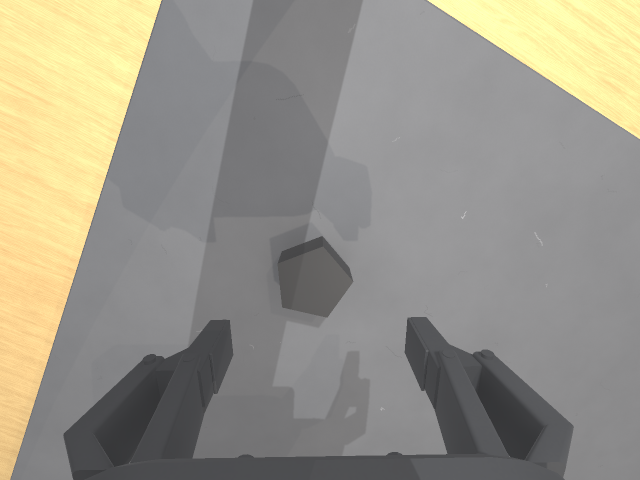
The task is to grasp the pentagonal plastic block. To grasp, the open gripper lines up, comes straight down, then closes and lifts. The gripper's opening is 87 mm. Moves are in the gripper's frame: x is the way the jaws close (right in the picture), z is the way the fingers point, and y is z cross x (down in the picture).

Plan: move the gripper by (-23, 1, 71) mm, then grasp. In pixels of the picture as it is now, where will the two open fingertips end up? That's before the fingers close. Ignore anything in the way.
(227, 280) and (346, 279)

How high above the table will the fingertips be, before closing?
17 mm

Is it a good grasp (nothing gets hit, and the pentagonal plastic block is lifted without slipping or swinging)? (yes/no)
no

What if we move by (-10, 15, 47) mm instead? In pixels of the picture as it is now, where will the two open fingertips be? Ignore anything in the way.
(238, 315) and (369, 313)

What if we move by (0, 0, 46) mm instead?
(251, 295) and (385, 293)
